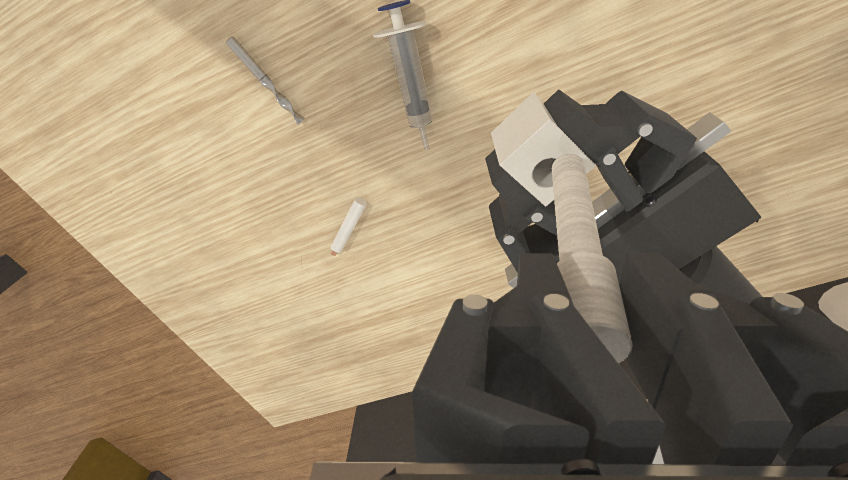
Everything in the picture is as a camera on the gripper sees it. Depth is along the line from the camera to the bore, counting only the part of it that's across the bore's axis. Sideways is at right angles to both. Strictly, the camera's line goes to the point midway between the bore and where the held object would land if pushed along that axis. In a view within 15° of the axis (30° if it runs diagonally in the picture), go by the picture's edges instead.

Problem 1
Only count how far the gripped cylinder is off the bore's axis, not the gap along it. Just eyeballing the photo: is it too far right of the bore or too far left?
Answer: It's too far right.

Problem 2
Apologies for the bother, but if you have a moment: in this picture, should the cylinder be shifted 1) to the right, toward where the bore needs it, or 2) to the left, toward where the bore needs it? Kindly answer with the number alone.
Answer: 2

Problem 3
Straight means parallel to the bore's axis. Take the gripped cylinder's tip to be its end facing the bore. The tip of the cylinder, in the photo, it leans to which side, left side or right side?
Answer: right

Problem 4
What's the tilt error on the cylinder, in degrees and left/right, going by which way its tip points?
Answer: 10° right

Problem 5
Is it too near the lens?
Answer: Yes

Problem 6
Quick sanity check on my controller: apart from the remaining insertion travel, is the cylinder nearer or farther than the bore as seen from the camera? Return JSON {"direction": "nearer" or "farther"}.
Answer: {"direction": "nearer"}
